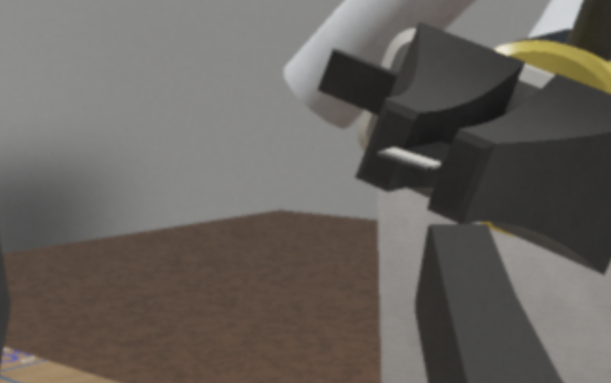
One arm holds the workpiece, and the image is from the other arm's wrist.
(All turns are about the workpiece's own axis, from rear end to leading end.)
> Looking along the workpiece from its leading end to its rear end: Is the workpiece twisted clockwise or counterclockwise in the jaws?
counterclockwise
